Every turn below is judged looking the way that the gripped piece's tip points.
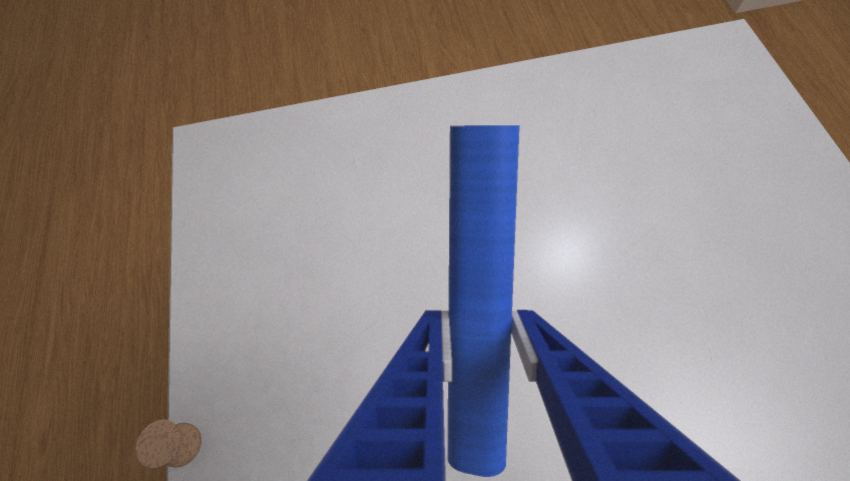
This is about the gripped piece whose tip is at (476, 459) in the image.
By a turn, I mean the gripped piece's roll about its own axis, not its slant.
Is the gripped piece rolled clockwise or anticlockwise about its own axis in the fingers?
Clockwise

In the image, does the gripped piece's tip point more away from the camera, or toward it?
Away

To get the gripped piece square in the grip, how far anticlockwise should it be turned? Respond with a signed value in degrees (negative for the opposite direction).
+16
